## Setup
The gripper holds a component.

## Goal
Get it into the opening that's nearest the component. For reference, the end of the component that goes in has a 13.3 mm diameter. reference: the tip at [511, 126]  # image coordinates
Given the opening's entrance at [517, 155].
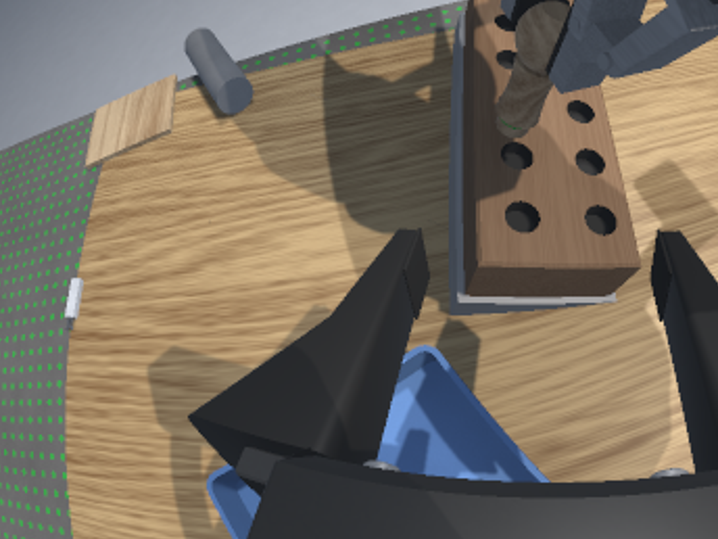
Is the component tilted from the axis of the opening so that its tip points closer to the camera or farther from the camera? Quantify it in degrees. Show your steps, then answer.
Tip at [511, 126]
50 mm back along its center line: [555, 23]
If it were straight, that would be at [547, 30]
The difference has a component of 10.0 px farther from the camera
At about 1.79 px/mm, that's 10.0 / 1.79 = 5.6 mm
Its back end leans asin(5.6 / 50) = 6° that way, so its tip points closer to the camera
So: Closer, 6°
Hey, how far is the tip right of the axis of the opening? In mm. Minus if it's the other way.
-6.3
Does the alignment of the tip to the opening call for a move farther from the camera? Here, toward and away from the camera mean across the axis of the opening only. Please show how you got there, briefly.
Tip at [511, 126], opening at [517, 155]
Gap along the axis ≈ 10.8 mm
Pushed straight in, it lands at [505, 142]
Its miss has a component of 7.9 px farther from the camera
Scale that way ≈ 1.91 px/mm
Offset = 7.9 / 1.91 = 4.1 mm
So: No
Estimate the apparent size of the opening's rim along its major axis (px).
34 px
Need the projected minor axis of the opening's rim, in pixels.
26 px
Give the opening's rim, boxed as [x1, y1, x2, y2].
[500, 142, 533, 169]
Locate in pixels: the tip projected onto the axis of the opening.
[523, 139]
